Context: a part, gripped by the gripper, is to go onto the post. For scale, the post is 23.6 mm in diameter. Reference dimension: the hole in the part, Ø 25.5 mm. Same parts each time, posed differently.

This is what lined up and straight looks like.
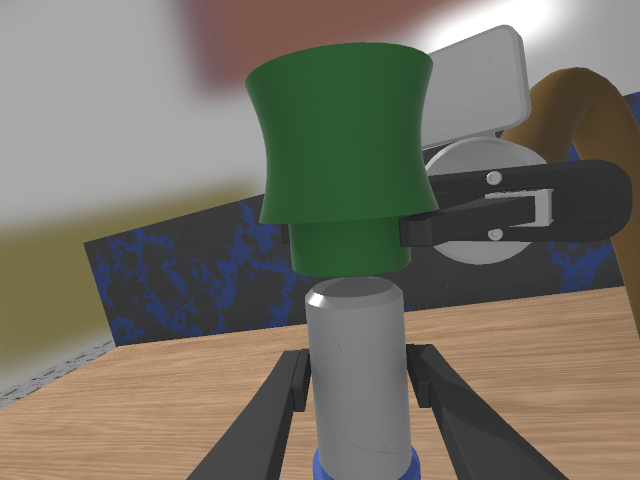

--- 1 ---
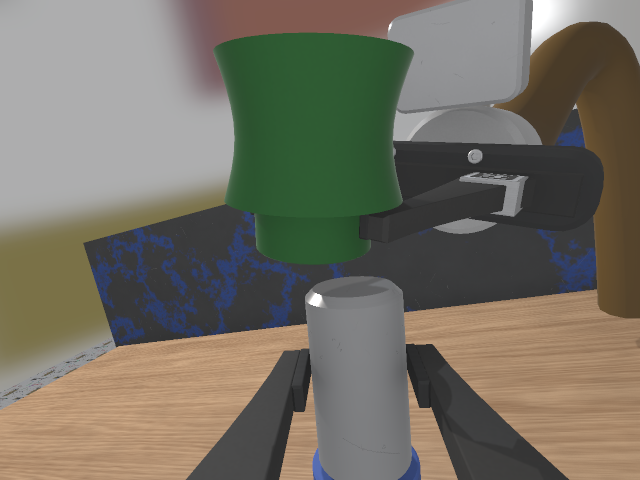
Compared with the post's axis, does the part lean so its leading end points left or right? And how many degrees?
left, 5 degrees

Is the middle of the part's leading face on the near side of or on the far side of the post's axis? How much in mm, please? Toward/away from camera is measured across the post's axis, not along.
far side, 3.1 mm

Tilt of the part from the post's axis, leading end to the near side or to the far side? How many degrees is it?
far side, 11 degrees

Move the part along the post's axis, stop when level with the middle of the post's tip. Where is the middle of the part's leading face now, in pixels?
(317, 285)

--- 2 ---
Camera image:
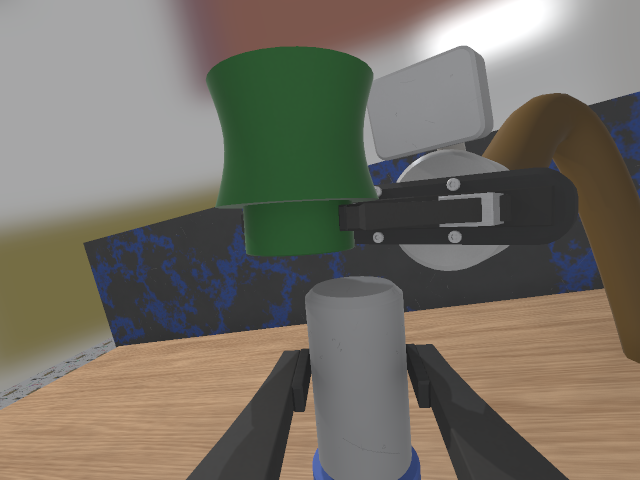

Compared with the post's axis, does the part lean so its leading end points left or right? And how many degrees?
left, 2 degrees

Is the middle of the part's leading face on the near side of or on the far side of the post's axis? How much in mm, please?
far side, 7.7 mm

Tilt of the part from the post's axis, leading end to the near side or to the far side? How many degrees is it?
near side, 3 degrees

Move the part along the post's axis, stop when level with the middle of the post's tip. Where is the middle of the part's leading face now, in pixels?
(303, 282)

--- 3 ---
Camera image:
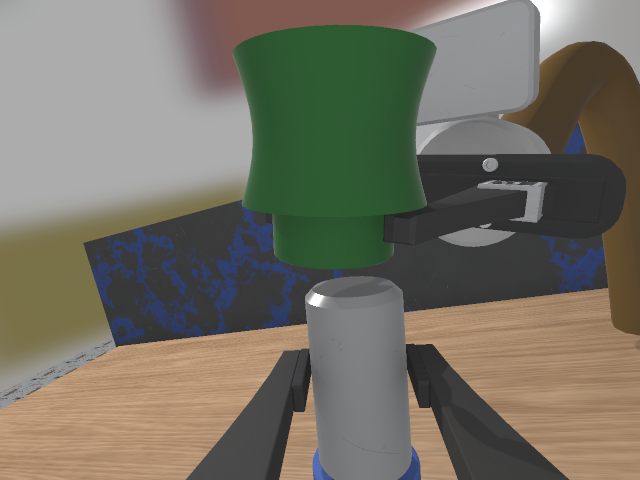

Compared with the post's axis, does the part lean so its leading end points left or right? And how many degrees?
left, 5 degrees

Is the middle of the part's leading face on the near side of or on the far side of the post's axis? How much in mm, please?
near side, 0.7 mm

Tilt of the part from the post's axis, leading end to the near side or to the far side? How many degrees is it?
far side, 7 degrees

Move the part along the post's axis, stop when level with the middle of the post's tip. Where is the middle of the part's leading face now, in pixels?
(336, 287)
